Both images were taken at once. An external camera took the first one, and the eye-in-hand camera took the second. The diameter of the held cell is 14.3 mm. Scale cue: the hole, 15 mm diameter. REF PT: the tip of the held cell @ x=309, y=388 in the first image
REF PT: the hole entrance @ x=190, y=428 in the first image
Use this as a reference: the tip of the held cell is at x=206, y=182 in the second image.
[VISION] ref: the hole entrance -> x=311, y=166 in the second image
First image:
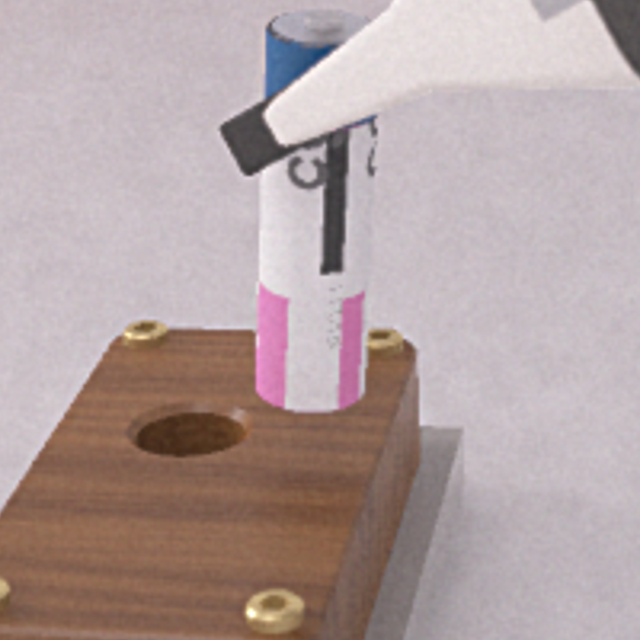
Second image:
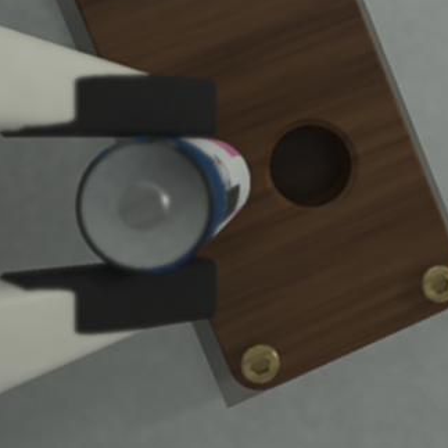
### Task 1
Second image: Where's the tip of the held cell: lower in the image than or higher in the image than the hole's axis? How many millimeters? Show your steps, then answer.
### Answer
Leading end at x=206, y=182, hole at x=311, y=166
Gap along the axis ≈ 8.7 mm
Pushed straight in, it lands at x=207, y=179
Its miss has a component of 12.9 px down in the image
Scale that way ≈ 5.64 px/mm
Offset = 12.9 / 5.64 = 2.3 mm
Answer: 2.3 mm lower
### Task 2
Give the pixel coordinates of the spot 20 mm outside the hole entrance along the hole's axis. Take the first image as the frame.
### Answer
x=181, y=291
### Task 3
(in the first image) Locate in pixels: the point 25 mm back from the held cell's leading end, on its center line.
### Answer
x=316, y=213
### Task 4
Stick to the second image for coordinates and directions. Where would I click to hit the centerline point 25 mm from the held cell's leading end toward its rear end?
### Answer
x=182, y=191
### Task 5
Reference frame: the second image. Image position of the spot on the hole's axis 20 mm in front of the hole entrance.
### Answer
x=324, y=170
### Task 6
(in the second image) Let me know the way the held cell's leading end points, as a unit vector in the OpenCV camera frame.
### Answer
[-0.07, 0.00, 1.00]
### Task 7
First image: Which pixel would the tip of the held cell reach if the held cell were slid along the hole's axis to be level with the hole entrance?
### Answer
x=312, y=449
